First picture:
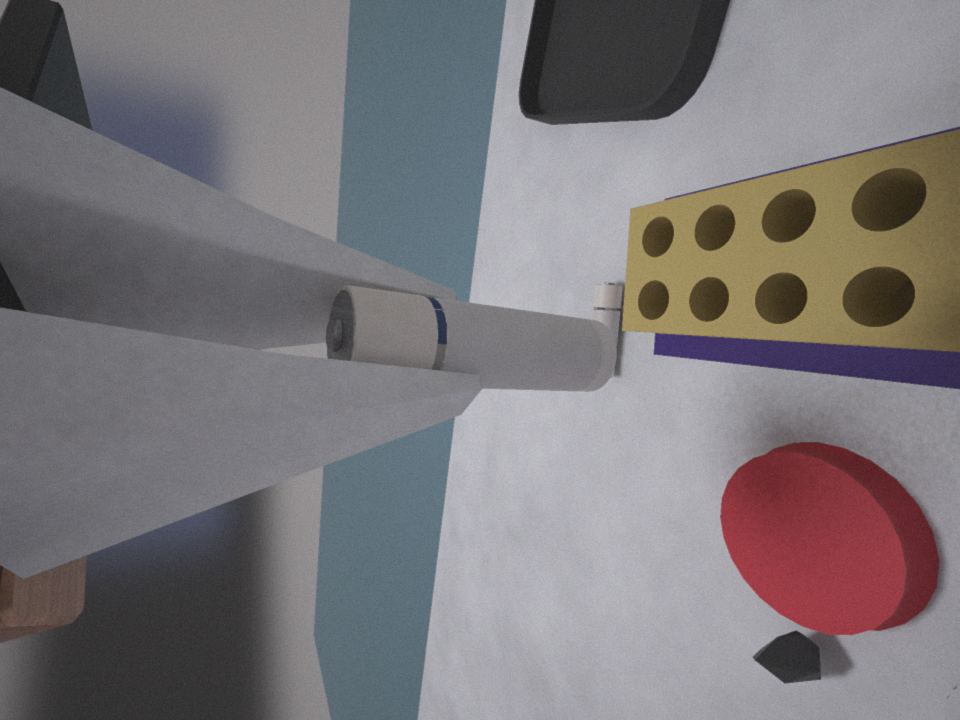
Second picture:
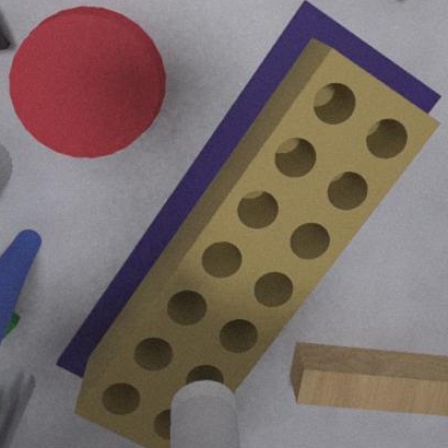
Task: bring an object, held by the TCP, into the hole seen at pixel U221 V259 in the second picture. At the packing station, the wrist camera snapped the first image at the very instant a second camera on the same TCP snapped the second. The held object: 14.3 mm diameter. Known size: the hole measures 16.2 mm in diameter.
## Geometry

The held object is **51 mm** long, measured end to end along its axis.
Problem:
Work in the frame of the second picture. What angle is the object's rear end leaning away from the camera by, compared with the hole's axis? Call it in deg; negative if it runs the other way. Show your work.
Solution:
Tip at (203, 404)
10 mm back along its center line: (205, 446)
If it were straight, that would be at (204, 442)
The difference has a component of 3.8 px farther from the camera
At about 4.02 px/mm, that's 3.8 / 4.02 = 0.9 mm
Its rear end leans asin(0.9 / 10) = 5° that way, so its tip points closer to the camera
Final answer: 5
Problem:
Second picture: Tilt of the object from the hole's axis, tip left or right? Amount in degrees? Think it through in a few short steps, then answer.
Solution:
Tip at (203, 404)
10 mm back along its center line: (205, 446)
If it were straight, that would be at (204, 442)
The difference has a component of 0.5 px right
At about 4.91 px/mm, that's 0.5 / 4.91 = 0.1 mm
Its rear end leans asin(0.1 / 10) = 1° that way, so its tip points left
Final answer: Left, 1°
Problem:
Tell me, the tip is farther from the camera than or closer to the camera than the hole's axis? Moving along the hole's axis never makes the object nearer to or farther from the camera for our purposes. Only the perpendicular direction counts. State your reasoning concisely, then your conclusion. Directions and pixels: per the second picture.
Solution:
The second picture: tip at (203, 404), hole at (221, 259)
The first picture: tip at (590, 355), hole at (876, 296)
Let g be the gap along the axis, d the offset away from the second picture's camera, and s the offset to the right in the second picture
s ≈ -8.1 mm
In the second picture it looks 30.1 mm out along the axis: 0.5 g + 0.86 d + 0.03 s = 30.1
In the first picture it looks 40.8 mm out along the axis: 0.39 g - 0.64 d + 0.66 s = 40.8
Solving: g = 90.2 mm, d = -17.1 mm
Final answer: Closer
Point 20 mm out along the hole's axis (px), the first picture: (836, 292)
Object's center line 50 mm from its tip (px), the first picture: (339, 334)
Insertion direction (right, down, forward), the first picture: [0.88, 0.00, 0.47]
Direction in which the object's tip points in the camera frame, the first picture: [0.85, 0.06, 0.53]
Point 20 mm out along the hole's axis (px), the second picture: (224, 288)
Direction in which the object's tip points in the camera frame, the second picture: [-0.08, -0.32, 0.94]
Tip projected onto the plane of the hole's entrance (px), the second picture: (198, 221)
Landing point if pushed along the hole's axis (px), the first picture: (833, 356)
